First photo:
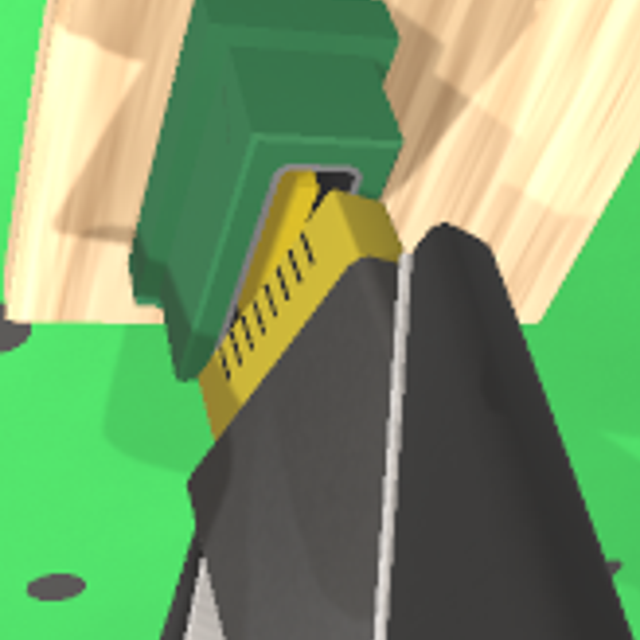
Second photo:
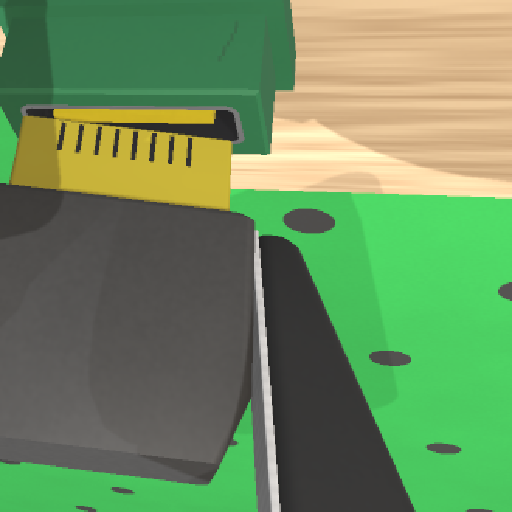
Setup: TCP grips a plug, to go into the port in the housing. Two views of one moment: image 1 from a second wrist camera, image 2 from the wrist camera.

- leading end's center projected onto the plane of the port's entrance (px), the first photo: [281, 276]
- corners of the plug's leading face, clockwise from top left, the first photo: [330, 186], [386, 201], [248, 387], [195, 377]
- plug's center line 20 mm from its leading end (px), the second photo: [104, 315]
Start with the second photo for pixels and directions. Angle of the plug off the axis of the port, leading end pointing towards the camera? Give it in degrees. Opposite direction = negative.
0
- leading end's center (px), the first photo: [286, 294]
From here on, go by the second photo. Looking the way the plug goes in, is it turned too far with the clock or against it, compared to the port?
With it
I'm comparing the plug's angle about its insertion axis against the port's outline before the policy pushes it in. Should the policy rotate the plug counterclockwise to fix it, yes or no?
Yes.
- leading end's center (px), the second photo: [126, 139]
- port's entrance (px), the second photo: [131, 124]
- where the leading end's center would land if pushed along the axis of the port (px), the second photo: [128, 124]
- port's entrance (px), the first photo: [282, 274]
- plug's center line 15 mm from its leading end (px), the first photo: [335, 440]
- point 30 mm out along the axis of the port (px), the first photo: [373, 600]
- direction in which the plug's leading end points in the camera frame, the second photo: [0.10, -0.79, 0.60]
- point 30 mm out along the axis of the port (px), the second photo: [80, 397]
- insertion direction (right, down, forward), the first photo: [-0.23, -0.68, 0.70]
